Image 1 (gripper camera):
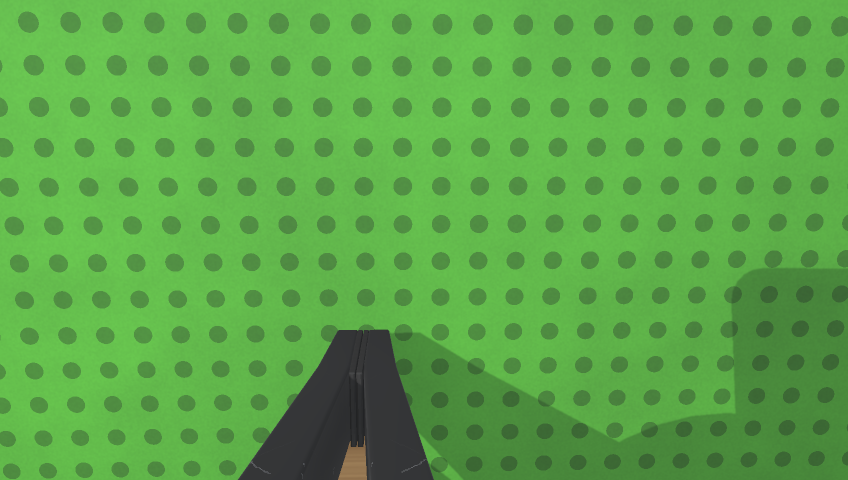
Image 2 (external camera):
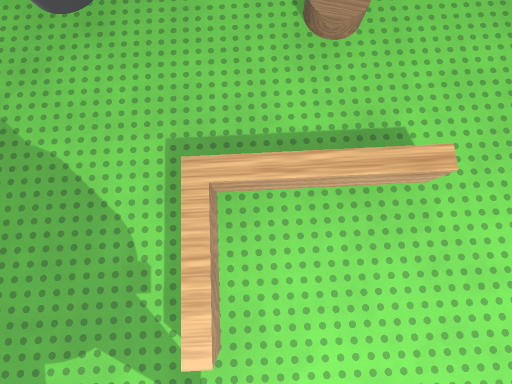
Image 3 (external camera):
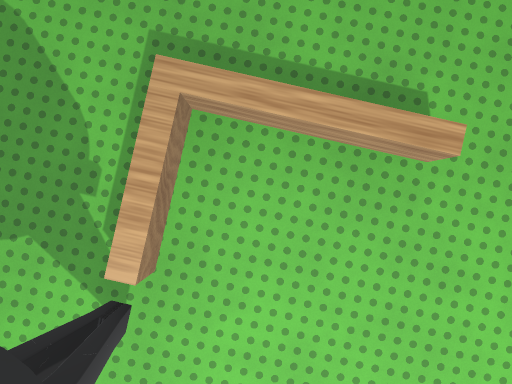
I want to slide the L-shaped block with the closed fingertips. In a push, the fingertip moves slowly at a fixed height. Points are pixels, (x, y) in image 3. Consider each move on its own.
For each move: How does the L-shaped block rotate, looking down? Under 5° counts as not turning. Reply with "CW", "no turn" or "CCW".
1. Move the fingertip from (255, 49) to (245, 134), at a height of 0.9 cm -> no turn
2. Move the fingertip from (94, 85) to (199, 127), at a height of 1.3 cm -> no turn
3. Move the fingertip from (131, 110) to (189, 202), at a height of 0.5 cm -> CCW
